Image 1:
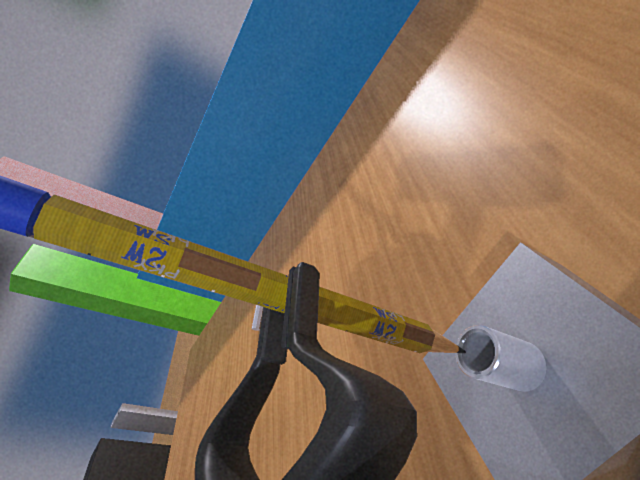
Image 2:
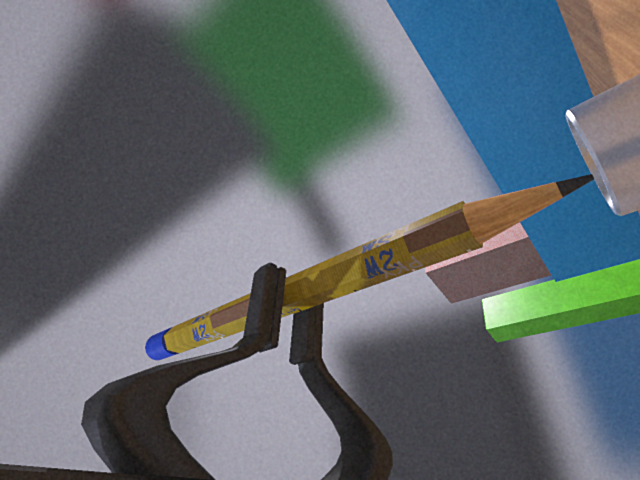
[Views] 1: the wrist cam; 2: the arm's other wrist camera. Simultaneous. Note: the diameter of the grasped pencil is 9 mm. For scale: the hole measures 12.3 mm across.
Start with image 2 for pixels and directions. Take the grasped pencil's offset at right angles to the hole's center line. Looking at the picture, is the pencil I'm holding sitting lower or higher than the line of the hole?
lower
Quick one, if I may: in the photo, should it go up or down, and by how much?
Up, 1.9 mm
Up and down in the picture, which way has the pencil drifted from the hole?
Down
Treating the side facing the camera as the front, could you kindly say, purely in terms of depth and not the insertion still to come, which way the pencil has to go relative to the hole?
Toward the front
